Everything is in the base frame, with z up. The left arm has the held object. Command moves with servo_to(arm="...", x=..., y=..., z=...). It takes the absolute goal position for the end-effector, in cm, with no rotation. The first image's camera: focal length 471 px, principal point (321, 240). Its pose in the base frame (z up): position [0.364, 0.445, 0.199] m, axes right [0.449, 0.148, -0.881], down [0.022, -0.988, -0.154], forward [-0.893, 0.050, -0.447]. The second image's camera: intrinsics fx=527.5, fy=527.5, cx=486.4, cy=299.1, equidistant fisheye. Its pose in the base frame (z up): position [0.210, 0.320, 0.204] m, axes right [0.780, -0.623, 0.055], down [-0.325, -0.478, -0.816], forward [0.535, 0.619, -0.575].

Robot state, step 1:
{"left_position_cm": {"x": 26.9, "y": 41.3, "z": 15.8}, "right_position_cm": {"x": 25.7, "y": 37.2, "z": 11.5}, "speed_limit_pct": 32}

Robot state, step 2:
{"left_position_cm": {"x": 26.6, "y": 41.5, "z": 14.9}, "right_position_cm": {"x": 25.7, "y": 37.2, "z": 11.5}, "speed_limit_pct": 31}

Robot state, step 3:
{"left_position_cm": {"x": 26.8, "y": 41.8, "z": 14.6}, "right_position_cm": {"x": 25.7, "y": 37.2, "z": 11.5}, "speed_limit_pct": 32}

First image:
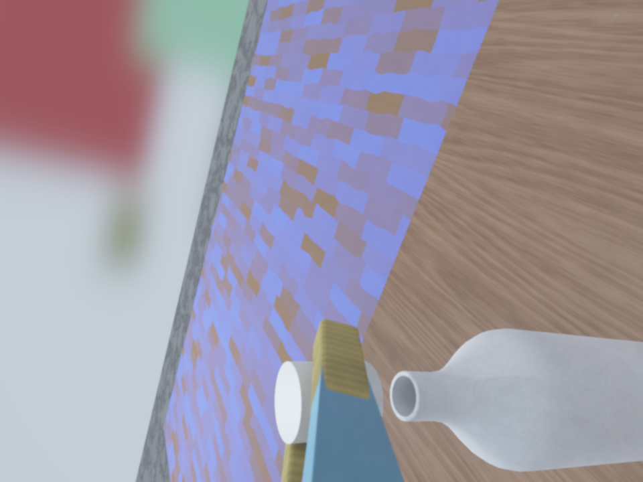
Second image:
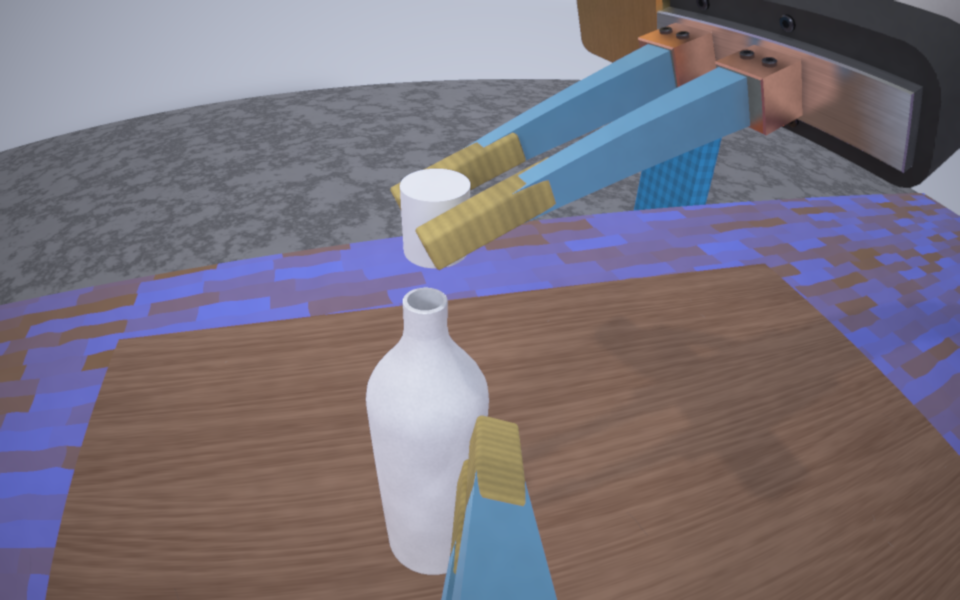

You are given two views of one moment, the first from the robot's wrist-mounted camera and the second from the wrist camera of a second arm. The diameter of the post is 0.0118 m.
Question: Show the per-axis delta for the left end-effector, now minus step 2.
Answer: {"x": 0.2, "y": 0.3, "z": -0.3}
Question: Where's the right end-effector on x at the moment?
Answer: 25.7 cm
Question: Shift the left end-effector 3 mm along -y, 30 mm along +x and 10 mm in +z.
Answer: servo_to(arm="left", x=29.8, y=41.5, z=15.6)
